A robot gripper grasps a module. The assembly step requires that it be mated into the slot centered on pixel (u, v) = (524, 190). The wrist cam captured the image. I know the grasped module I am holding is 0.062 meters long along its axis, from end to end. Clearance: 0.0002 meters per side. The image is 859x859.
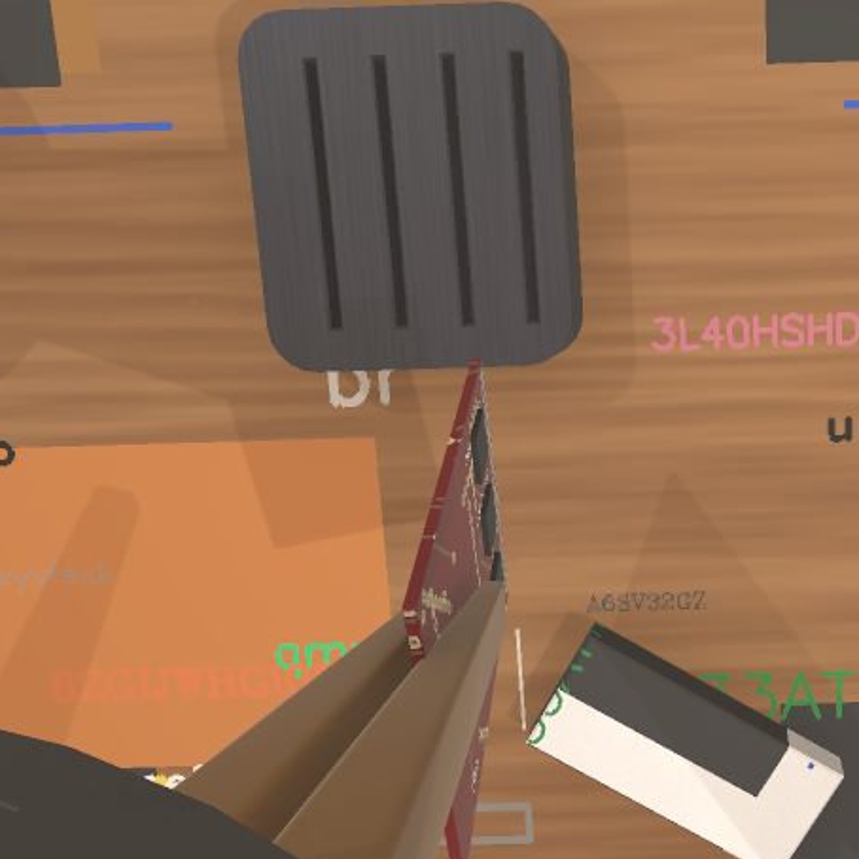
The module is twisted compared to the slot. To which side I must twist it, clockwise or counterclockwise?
Counterclockwise
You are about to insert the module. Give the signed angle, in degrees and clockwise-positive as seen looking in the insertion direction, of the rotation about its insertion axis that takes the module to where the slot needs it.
-2°
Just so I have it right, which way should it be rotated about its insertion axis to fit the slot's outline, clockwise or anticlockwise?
Anticlockwise
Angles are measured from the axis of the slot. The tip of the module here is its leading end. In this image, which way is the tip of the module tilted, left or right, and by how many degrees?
Left, 5 degrees
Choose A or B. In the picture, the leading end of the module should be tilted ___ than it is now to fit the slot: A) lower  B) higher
A
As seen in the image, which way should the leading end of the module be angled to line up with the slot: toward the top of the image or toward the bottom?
bottom
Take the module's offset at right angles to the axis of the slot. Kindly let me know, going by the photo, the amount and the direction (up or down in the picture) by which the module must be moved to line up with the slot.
Up, 50.7 mm
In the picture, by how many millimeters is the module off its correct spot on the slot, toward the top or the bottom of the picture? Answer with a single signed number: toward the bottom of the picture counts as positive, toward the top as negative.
+50.7 mm
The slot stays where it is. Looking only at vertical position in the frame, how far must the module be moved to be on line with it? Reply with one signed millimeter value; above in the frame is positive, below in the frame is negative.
+50.7 mm
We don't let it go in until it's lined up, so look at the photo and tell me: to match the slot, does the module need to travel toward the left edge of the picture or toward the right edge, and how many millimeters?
Toward the right edge, 3.8 mm
